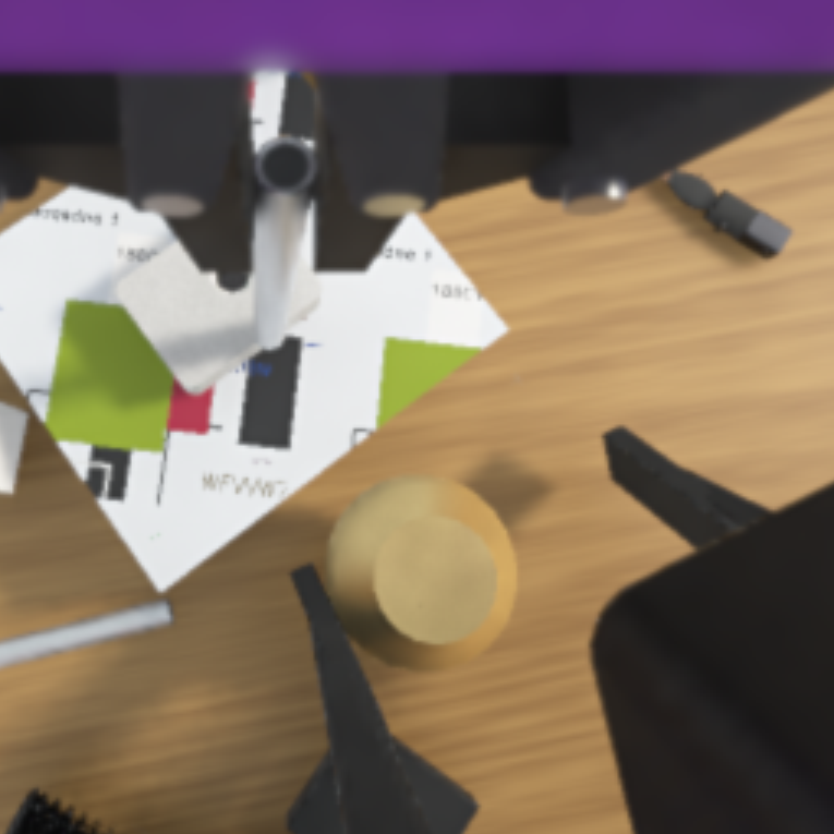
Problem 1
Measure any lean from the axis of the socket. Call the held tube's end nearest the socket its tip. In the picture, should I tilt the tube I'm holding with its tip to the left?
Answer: No

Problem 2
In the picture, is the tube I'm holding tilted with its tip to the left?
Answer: Yes

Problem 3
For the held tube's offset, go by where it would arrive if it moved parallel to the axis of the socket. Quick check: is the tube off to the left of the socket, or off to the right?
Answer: It's off to the right.

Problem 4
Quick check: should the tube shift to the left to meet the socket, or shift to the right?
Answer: It should shift to the left.

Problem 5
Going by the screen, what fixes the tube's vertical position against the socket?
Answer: Bring it higher
